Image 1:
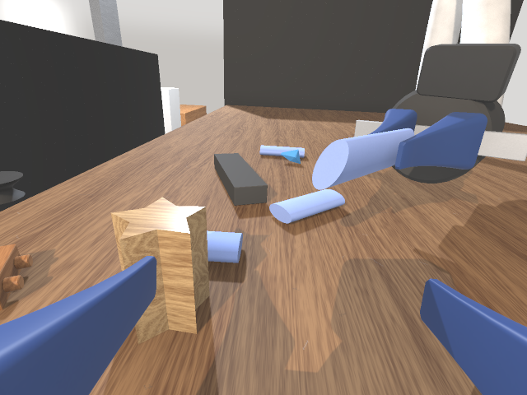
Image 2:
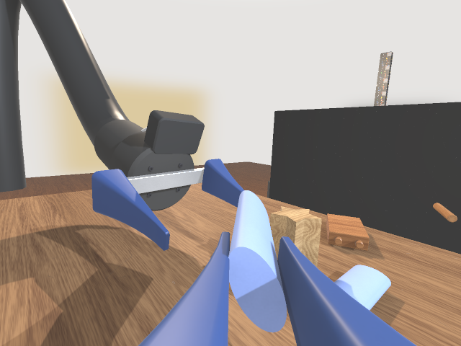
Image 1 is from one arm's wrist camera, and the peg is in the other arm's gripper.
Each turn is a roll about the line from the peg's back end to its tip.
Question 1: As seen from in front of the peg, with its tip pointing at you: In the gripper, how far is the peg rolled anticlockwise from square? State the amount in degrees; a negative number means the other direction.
-29

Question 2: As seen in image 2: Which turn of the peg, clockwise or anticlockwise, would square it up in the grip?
Clockwise

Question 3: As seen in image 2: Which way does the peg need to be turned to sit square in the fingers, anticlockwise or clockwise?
Clockwise
